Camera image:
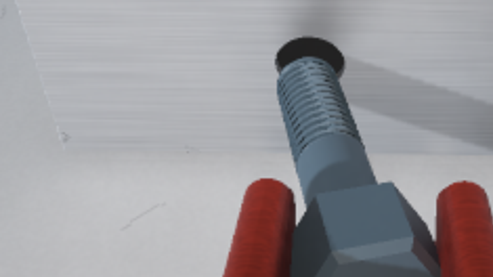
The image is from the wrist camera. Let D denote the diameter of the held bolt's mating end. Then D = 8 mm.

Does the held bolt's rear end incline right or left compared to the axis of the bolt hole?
right
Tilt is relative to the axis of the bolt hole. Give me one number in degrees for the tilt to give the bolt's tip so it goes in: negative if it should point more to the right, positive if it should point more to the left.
-13°
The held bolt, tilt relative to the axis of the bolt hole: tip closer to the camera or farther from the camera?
farther
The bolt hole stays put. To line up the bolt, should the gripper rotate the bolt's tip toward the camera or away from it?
Rotate the tip 11° toward the camera.
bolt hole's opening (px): (310, 64)
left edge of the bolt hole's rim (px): (275, 60)
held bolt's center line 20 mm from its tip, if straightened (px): (293, 211)
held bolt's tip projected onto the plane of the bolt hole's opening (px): (308, 61)
